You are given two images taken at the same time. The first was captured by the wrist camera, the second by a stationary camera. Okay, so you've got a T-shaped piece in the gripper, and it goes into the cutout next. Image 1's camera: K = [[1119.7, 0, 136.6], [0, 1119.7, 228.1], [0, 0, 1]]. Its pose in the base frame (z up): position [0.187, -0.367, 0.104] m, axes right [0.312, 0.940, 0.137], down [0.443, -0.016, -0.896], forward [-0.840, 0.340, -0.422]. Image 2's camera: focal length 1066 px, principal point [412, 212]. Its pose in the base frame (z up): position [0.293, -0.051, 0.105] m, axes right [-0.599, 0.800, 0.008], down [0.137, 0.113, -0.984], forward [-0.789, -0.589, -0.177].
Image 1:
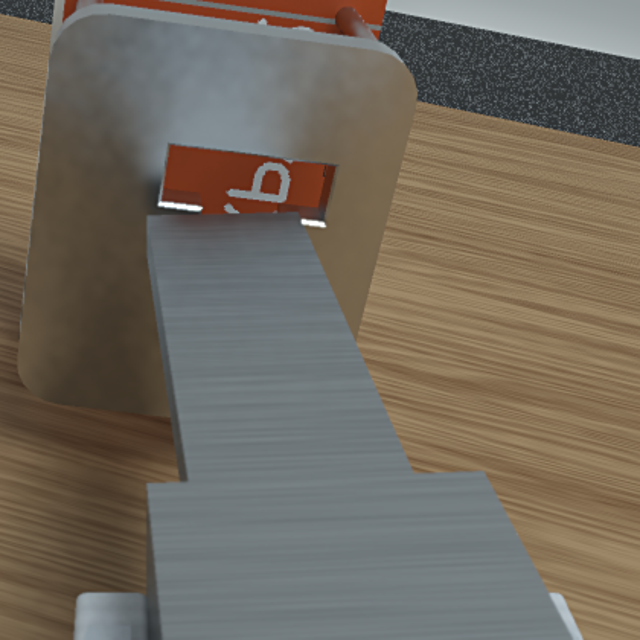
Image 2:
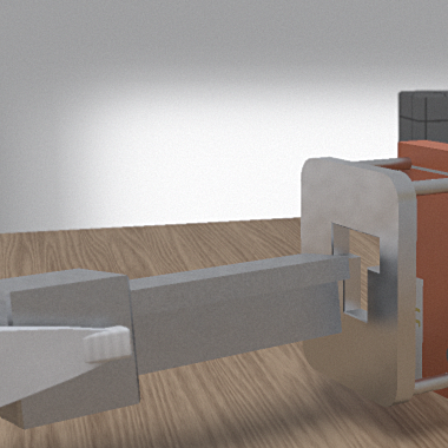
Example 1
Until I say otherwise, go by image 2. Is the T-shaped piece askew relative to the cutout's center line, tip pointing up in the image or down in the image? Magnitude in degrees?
Up, 1°
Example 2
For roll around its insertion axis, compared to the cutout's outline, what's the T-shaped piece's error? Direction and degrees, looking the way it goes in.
Counterclockwise 8°
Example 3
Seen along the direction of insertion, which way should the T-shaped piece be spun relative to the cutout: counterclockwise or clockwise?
It should be spun clockwise.
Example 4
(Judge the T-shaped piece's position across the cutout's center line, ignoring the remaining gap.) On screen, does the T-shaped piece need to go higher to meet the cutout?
Yes
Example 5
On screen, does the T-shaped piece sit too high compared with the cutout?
No
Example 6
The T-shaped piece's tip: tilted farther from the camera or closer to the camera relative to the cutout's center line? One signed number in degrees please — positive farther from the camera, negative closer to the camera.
3
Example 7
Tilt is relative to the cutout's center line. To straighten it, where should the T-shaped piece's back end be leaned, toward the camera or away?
It should be leaned away from the camera.
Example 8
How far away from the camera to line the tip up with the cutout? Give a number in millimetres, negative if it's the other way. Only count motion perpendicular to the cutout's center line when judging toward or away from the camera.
-4.6
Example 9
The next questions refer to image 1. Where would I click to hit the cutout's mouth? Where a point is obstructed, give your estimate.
[238, 232]
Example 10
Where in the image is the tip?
[220, 280]
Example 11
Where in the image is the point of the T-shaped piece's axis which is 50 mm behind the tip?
[265, 451]
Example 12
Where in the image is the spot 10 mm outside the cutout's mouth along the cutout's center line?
[243, 256]
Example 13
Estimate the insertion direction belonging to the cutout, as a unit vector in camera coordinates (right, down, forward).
[0.00, -0.43, 0.90]
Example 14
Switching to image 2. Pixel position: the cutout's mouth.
[354, 273]
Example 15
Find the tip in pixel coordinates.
[329, 292]
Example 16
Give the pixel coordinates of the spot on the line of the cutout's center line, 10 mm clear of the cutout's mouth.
[329, 277]
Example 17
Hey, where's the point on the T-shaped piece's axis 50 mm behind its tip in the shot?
[196, 316]
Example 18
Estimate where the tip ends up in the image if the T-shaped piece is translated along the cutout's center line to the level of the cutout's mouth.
[350, 289]
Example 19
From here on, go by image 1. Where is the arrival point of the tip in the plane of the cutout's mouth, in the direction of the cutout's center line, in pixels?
[217, 259]
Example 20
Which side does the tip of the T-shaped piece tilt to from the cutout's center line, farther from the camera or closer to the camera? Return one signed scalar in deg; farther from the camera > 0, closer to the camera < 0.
-1
